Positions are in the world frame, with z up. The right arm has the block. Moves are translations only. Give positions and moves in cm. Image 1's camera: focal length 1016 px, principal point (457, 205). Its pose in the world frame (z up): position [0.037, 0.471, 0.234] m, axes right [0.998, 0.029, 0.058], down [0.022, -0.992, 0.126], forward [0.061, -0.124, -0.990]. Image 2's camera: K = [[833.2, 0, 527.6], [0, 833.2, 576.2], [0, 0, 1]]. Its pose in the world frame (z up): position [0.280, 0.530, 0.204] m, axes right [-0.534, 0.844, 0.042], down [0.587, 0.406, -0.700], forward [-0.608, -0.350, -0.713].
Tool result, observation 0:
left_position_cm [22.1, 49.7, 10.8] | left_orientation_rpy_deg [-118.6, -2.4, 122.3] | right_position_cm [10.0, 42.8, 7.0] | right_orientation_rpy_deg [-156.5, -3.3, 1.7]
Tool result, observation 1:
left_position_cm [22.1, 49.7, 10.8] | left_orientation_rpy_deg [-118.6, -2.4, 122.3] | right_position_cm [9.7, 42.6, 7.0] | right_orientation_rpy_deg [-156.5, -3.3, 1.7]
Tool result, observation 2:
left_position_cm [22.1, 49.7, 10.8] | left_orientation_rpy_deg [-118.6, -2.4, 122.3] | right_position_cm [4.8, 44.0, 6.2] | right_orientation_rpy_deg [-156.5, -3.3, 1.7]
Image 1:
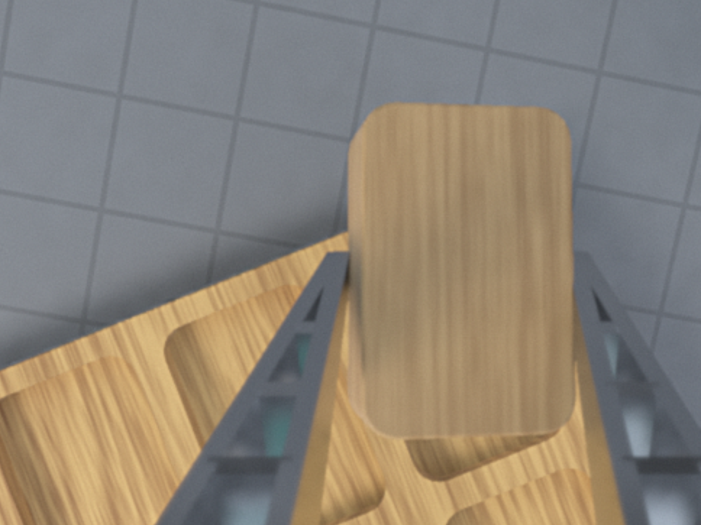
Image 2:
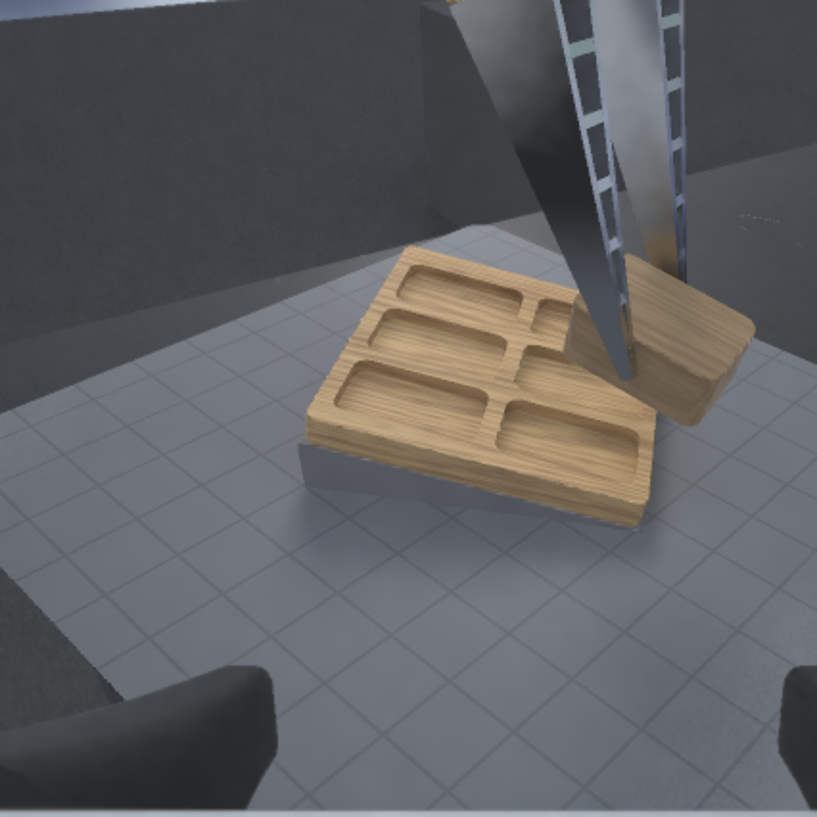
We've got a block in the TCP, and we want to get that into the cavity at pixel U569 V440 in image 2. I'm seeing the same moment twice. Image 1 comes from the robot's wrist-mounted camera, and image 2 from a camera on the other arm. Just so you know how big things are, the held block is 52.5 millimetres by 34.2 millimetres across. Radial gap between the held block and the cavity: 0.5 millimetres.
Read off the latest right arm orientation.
[-156.5, -3.3, 1.7]

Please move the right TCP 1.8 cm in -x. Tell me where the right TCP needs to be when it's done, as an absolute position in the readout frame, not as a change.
[3.0, 44.0, 6.2]
